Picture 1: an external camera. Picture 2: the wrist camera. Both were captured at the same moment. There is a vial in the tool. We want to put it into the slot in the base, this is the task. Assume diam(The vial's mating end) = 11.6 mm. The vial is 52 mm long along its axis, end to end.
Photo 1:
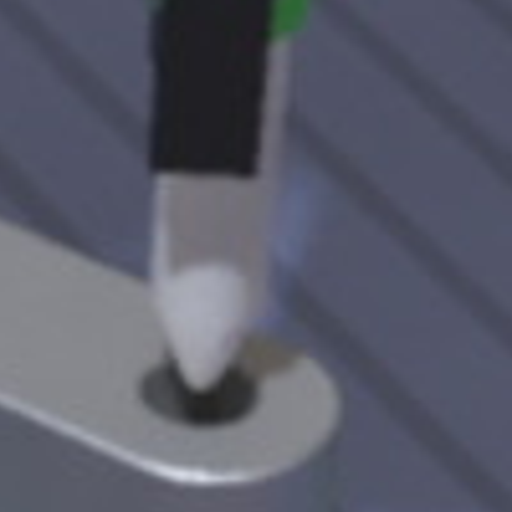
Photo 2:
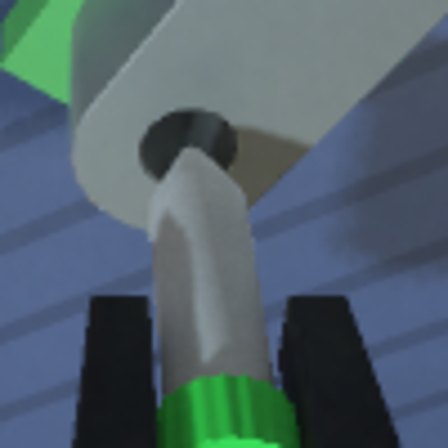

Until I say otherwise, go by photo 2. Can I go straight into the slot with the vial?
Yes. It's lined up and straight, so guide it straight in.
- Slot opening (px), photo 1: (199, 390)
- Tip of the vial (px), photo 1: (200, 380)
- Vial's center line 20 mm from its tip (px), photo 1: (214, 215)
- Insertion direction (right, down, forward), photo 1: [-0.03, 0.82, 0.57]
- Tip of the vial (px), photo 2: (191, 155)
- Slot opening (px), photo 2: (189, 150)
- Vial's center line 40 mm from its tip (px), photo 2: (219, 394)
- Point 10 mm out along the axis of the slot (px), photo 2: (195, 201)
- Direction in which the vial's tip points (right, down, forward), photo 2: [0.00, -0.70, 0.72]
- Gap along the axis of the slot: 1.1 mm
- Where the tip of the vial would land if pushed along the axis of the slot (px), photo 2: (190, 150)
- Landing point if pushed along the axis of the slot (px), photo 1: (199, 389)
